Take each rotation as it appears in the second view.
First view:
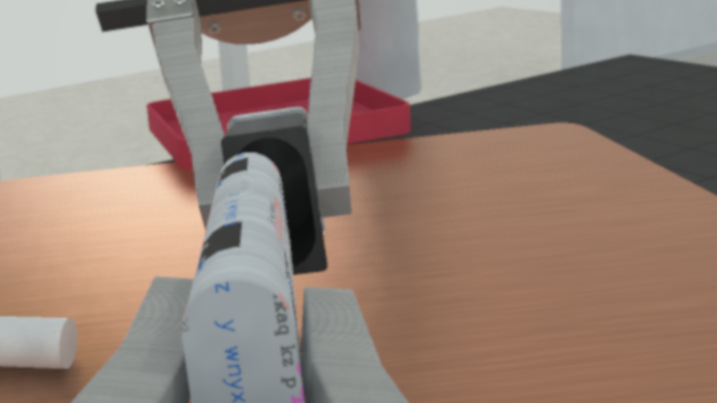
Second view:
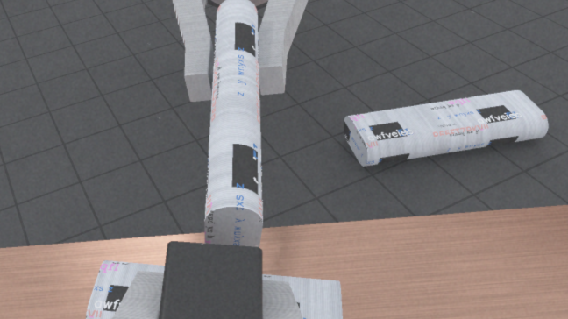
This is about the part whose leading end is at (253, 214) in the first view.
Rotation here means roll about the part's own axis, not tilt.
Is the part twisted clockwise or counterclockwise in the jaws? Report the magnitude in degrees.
clockwise, 11 deg
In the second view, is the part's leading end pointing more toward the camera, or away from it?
toward
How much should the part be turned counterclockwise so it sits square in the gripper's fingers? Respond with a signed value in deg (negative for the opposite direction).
11
